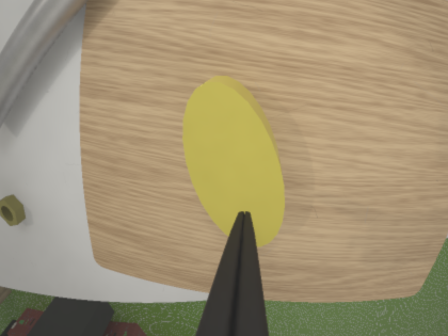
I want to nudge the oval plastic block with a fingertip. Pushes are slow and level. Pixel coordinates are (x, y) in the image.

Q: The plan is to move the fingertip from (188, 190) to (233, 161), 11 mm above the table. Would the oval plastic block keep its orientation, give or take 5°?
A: Yes
